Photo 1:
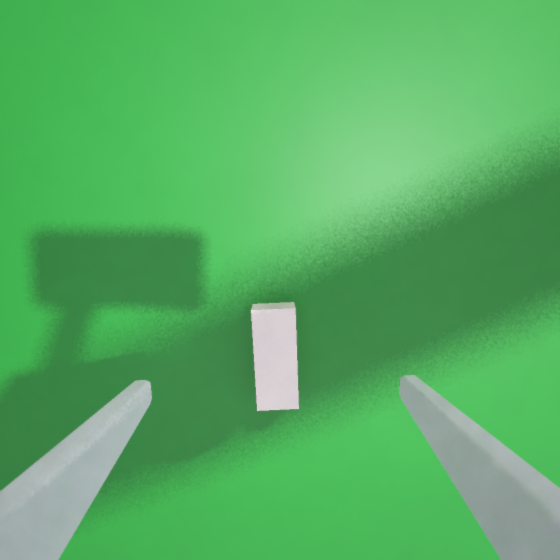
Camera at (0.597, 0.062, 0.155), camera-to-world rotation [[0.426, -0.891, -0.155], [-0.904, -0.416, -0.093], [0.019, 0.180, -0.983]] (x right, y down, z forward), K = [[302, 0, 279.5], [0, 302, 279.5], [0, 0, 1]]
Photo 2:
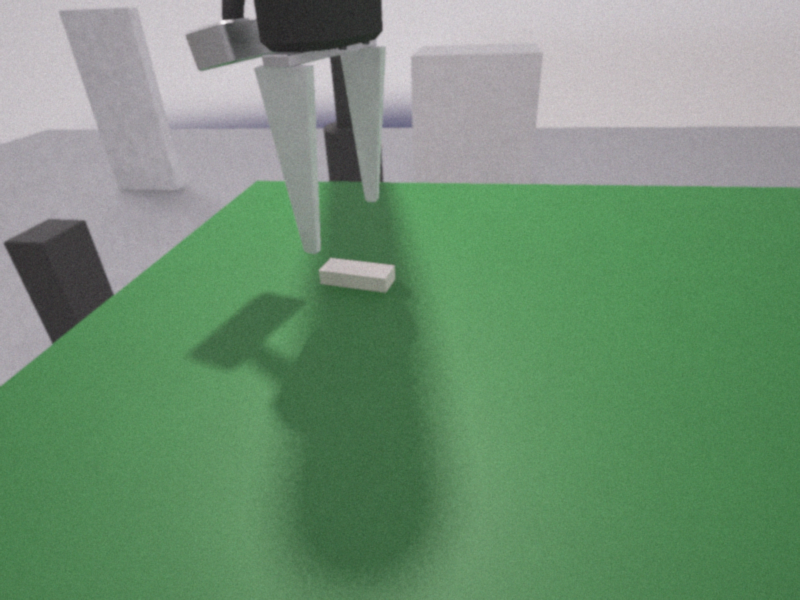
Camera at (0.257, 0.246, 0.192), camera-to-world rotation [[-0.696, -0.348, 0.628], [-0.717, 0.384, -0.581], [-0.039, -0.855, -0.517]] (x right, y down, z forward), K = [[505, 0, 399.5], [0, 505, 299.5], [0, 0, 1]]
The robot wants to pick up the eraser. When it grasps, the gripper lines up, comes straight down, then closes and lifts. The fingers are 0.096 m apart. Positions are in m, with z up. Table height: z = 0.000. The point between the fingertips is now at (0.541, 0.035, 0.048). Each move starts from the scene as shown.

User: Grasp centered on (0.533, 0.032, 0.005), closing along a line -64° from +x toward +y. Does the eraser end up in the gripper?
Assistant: Yes

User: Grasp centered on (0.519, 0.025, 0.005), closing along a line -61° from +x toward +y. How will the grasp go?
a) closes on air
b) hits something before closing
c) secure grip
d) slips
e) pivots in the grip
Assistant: c

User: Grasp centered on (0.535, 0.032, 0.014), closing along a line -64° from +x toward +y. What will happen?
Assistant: The fingers miss it, and close on air.

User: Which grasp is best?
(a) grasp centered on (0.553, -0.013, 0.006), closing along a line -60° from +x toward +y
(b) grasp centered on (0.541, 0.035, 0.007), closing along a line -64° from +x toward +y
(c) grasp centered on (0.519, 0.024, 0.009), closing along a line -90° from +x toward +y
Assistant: (b)

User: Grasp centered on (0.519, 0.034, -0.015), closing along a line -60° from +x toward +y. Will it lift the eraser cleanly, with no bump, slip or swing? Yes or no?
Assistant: No

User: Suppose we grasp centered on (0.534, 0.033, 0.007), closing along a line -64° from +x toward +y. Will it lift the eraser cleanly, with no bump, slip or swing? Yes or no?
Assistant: Yes

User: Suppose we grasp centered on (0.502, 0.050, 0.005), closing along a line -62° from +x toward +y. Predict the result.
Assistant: It slips out as the fingers close.

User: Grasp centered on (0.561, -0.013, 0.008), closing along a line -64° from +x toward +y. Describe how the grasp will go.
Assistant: A finger hits the eraser on the way in.
